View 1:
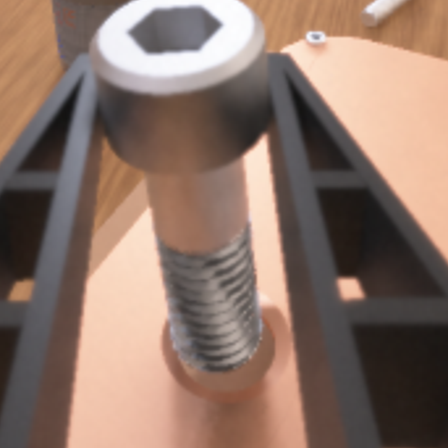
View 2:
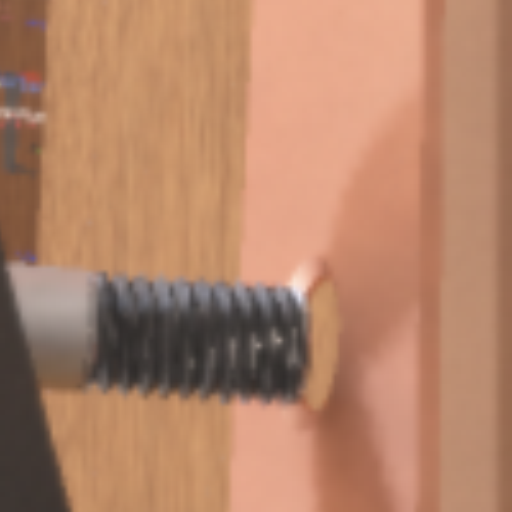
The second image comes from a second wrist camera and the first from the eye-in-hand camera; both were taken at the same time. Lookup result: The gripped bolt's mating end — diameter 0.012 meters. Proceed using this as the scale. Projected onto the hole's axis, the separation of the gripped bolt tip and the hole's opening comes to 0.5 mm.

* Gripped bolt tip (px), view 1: (217, 333)
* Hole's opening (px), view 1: (225, 338)
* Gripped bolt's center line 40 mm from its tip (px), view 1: (182, 78)
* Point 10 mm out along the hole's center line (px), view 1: (224, 282)
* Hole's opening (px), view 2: (305, 342)
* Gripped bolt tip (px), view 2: (296, 346)
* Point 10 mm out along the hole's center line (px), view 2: (203, 330)
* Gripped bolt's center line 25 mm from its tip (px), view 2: (36, 327)
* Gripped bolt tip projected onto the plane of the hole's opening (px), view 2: (301, 347)
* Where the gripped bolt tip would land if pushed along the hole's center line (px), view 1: (217, 336)

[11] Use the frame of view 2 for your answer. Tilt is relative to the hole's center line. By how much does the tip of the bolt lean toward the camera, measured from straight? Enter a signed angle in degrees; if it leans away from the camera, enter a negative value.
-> 3°

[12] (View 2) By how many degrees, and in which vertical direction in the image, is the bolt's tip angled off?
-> 3° up

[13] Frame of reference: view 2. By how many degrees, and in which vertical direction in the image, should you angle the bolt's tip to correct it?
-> 3° down

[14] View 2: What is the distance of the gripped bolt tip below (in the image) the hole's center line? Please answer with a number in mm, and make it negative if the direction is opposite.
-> 0.5

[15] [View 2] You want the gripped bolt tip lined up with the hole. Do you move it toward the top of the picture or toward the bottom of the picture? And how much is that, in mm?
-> Up, 0.5 mm
